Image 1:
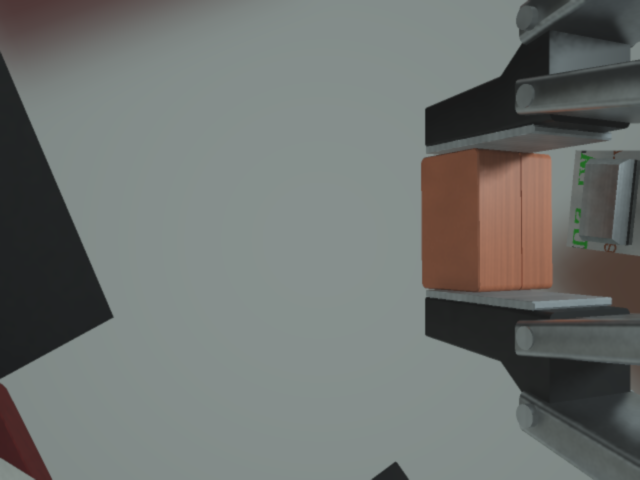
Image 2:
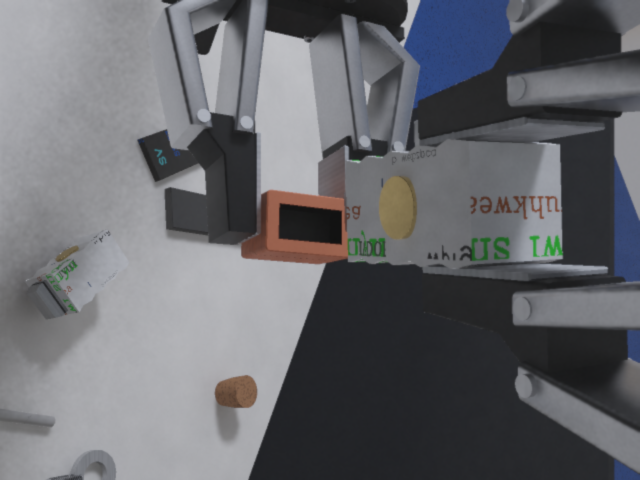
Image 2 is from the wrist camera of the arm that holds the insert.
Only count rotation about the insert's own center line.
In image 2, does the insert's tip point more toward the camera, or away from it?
away

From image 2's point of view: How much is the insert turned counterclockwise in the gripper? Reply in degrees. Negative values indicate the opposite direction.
0
